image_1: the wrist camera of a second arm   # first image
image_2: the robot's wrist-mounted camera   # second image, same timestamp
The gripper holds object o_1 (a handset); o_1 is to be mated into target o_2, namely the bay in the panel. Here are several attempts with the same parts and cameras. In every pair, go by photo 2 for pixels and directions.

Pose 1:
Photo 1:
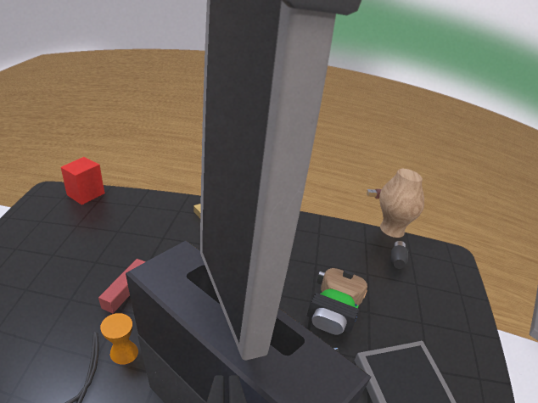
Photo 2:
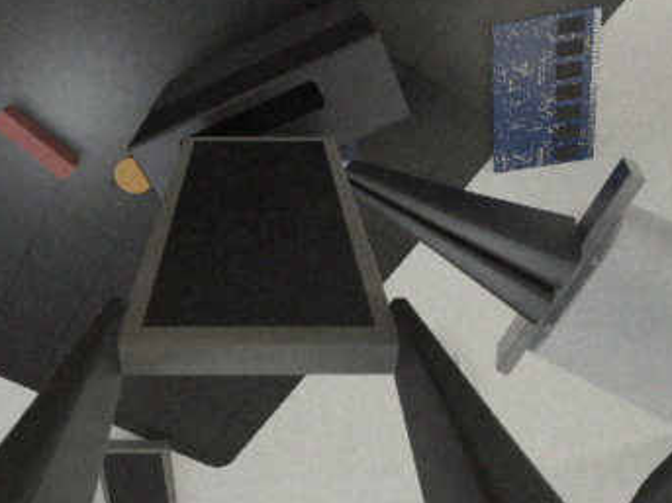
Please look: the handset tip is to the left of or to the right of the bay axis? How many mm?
Right, 4.8 mm

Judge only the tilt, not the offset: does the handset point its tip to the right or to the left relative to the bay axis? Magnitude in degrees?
Left, 2 degrees

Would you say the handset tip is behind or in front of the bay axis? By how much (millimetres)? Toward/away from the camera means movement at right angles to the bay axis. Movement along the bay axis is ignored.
Behind, 6.9 mm

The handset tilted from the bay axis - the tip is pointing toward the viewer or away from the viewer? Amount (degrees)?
Away, 1 degree

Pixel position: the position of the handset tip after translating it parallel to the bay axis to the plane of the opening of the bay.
[259, 139]

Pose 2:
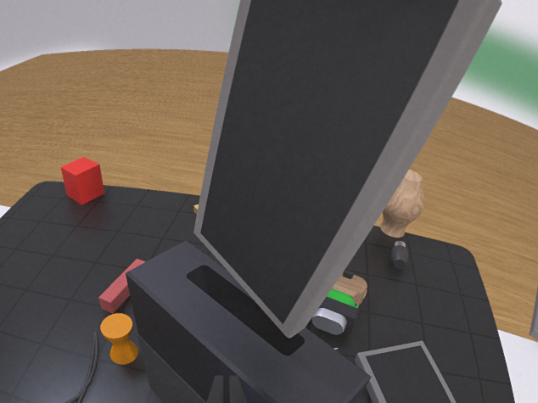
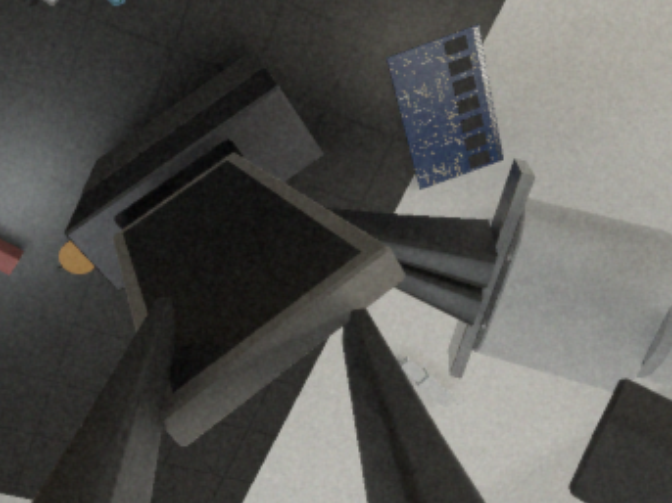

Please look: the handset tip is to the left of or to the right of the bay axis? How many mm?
Right, 1.2 mm

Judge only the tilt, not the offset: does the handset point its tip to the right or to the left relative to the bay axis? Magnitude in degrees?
Left, 11 degrees

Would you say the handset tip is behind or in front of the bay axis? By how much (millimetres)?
In front, 0.9 mm

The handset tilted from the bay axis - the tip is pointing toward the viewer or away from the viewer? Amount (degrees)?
Away, 8 degrees

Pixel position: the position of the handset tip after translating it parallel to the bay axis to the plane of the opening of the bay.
[180, 187]

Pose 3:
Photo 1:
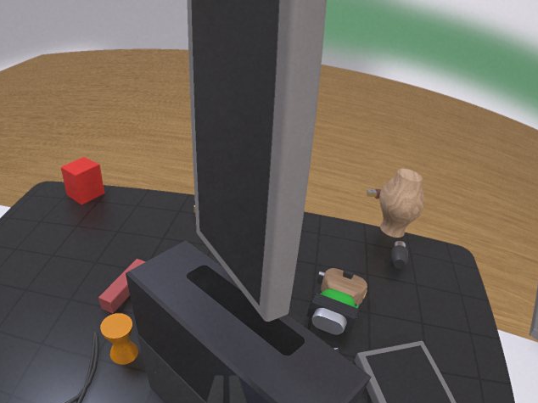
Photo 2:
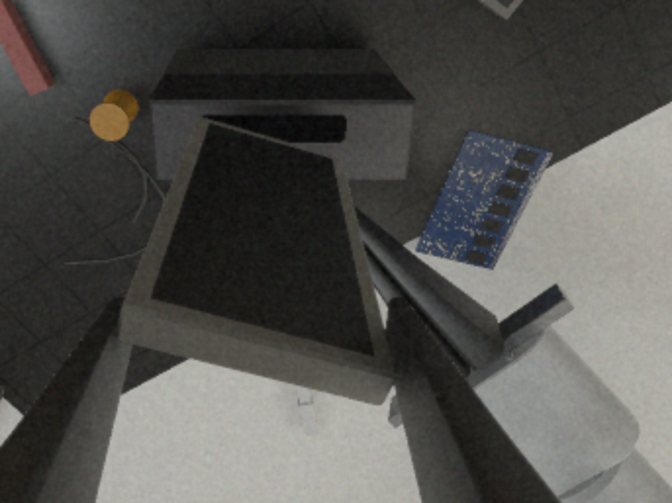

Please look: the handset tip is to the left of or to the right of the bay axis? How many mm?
Left, 3.0 mm

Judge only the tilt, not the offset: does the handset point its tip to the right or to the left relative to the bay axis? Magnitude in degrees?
Right, 2 degrees

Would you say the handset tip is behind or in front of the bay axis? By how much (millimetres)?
Behind, 1.1 mm

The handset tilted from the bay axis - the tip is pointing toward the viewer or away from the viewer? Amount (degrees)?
0 degrees

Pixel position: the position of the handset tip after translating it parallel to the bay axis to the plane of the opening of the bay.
[267, 131]
